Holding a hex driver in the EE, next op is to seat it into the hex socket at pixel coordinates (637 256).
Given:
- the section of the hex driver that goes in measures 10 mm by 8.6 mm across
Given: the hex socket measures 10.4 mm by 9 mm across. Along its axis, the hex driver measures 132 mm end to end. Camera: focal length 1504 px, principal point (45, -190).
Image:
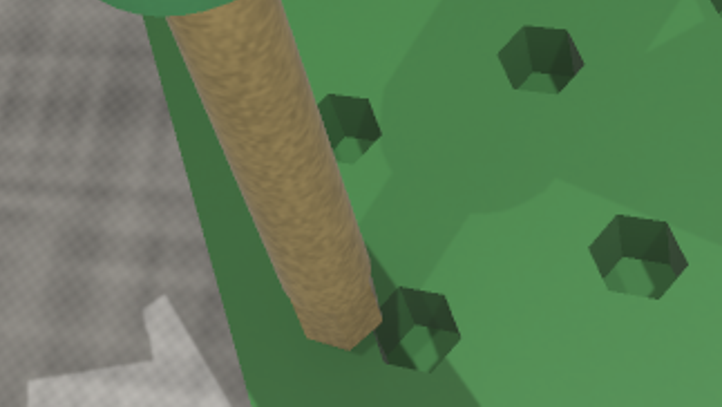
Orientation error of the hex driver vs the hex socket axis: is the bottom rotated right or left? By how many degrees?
2° left
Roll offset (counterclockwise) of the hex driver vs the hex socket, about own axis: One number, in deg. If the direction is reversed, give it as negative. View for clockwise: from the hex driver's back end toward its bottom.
-5
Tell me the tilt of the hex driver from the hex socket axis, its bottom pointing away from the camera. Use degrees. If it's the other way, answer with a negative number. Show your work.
Bottom at (340, 311)
50 mm back along its center line: (242, 58)
If it were straight, that would be at (234, 100)
The difference has a component of 40.6 px away from the camera
At about 9.71 px/mm, that's 40.6 / 9.71 = 4.2 mm
Its back end leans asin(4.2 / 50) = 5° that way, so its bottom points toward the camera
Final answer: -5
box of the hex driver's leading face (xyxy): [305, 278, 376, 345]
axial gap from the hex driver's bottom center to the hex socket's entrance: 2.8 mm
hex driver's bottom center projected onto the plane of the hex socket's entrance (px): (345, 320)
